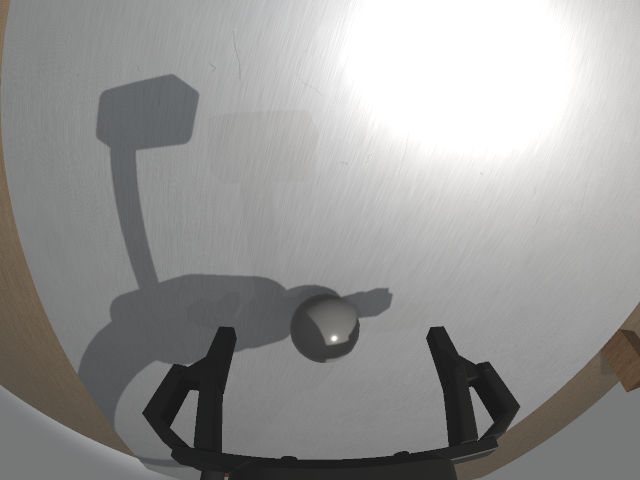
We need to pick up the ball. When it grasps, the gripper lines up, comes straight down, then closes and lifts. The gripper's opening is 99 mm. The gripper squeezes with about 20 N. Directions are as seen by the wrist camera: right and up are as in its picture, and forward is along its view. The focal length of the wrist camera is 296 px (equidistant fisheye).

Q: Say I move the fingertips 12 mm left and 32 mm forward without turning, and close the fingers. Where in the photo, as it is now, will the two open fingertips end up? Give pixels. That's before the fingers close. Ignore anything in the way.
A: (230, 315) and (391, 318)

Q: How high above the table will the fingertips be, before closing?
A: 16 mm

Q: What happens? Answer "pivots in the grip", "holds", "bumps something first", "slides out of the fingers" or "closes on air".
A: holds
